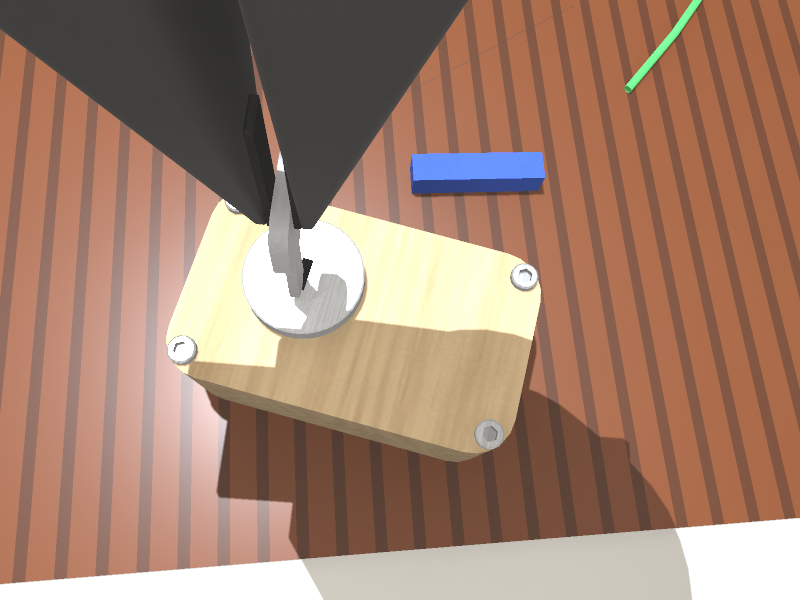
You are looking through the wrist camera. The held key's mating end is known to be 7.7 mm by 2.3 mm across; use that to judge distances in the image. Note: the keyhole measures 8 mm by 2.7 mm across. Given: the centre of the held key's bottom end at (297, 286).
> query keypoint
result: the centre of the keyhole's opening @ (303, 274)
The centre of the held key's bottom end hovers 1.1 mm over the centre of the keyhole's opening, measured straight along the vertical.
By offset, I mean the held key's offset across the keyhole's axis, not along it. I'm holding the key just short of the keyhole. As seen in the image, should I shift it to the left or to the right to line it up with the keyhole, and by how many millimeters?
To the right, 2 mm
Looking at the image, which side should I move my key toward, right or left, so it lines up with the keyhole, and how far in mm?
Right, 2 mm
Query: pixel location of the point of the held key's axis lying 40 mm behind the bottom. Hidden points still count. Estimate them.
(287, 213)
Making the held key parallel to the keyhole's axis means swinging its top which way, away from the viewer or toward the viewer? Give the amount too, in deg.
toward, 1 degree
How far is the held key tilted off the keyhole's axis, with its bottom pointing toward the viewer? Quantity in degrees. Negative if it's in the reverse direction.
+1
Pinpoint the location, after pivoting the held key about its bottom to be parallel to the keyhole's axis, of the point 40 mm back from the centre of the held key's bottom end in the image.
(276, 217)
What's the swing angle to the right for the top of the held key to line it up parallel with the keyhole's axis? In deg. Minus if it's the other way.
-3
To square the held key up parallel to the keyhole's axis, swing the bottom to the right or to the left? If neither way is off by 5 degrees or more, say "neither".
neither
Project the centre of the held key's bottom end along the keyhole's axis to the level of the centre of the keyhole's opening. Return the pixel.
(297, 287)
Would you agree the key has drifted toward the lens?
Yes
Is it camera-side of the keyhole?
Yes.
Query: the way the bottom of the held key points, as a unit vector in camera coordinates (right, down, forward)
[-0.10, 0.32, 0.94]
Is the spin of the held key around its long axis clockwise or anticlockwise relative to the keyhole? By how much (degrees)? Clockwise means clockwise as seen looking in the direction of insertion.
anticlockwise, 11 degrees
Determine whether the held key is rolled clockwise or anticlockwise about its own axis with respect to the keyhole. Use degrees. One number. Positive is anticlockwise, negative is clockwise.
+11
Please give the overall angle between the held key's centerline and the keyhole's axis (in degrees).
3 degrees
